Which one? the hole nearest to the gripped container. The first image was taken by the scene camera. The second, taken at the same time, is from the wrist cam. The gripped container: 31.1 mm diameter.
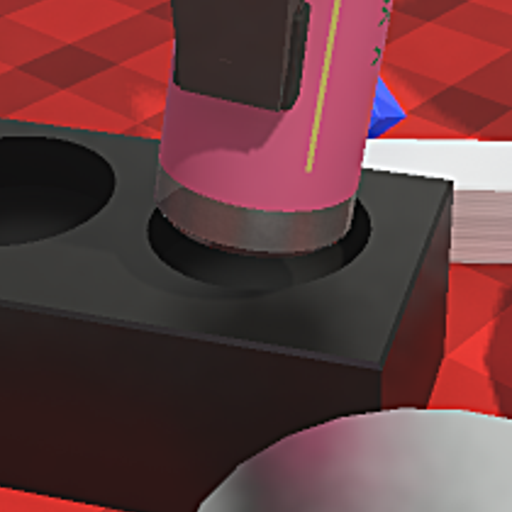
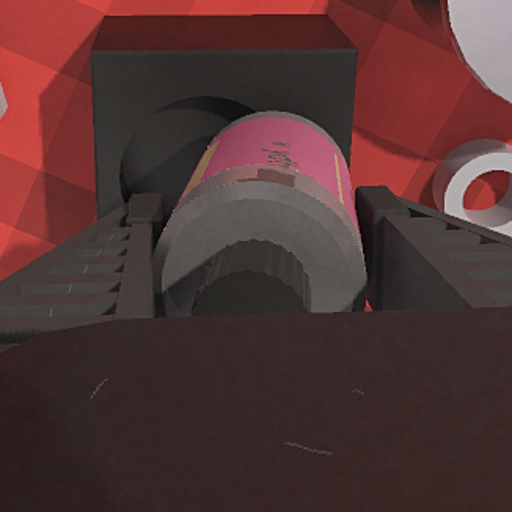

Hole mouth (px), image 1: [259, 225]
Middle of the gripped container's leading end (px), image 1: [251, 217]
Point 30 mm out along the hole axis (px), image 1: [256, 65]
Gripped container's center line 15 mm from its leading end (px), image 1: [265, 129]
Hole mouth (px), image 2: [204, 178]
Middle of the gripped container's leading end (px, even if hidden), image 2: [273, 183]
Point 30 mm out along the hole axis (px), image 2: [210, 238]
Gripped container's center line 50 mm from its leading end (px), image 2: [259, 270]
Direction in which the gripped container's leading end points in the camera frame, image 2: [0.16, -0.22, 0.96]
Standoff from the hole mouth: 10.5 mm
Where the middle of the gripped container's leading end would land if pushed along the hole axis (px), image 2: [267, 164]
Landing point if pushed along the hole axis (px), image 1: [252, 272]
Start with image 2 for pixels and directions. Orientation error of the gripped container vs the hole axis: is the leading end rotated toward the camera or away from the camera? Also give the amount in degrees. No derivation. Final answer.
Away, 9°
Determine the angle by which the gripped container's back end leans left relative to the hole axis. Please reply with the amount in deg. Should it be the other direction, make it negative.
7
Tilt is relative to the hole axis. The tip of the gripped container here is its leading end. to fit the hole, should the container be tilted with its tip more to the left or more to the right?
left
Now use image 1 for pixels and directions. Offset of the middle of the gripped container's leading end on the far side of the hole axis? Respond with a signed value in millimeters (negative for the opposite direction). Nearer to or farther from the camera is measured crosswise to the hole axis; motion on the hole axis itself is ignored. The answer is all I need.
-14.1
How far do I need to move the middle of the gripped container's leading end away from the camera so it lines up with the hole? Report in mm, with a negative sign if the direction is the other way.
14.1
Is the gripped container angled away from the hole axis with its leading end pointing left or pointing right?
Left
